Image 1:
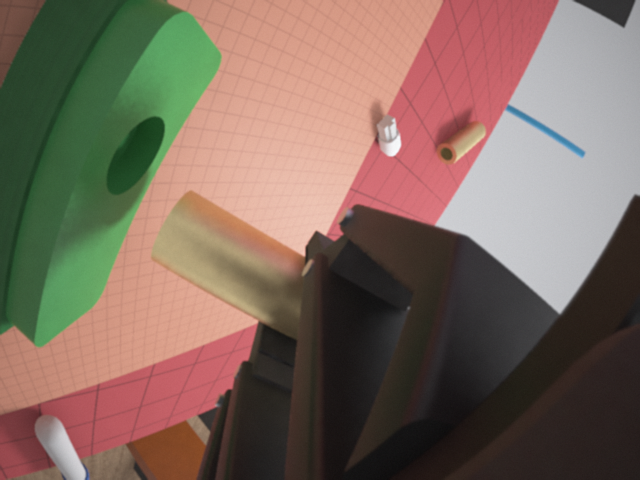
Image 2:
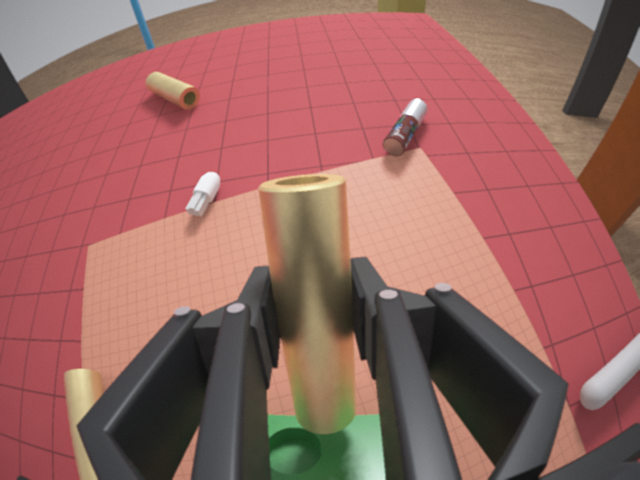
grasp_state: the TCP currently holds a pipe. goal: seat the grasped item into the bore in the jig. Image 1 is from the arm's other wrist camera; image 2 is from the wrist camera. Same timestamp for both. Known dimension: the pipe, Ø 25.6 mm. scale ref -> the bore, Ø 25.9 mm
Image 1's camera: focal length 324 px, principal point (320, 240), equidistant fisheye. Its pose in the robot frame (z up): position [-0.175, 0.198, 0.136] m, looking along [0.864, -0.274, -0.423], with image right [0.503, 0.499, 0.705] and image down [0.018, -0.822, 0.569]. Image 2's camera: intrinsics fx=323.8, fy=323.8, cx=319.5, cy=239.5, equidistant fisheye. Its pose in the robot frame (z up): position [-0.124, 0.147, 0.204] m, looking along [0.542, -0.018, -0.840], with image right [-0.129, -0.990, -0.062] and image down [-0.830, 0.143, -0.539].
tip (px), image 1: (172, 225)
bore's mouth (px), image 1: (136, 156)
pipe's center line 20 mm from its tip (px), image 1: (225, 257)
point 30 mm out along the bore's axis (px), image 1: (219, 211)
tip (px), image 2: (325, 410)
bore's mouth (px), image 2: (292, 449)
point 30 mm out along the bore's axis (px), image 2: (284, 411)
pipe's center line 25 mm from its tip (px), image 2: (320, 368)
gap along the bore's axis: 17 mm
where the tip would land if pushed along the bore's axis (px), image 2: (327, 432)
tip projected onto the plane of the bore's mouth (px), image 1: (131, 196)

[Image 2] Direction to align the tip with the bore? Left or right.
left

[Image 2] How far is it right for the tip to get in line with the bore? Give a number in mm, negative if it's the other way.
-16

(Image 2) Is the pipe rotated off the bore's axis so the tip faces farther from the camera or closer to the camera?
closer

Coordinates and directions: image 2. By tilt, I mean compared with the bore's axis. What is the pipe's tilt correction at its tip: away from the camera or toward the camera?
The tip needs 3° away from the camera.

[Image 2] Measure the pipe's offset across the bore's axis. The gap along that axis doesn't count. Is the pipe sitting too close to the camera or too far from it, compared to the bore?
Too far

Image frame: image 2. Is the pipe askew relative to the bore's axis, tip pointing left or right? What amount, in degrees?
1° right

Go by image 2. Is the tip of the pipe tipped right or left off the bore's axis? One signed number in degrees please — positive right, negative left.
1

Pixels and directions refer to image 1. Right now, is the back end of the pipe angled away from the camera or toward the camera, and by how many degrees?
Away from the camera, 2 degrees

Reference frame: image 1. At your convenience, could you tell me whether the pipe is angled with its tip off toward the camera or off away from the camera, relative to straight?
Toward
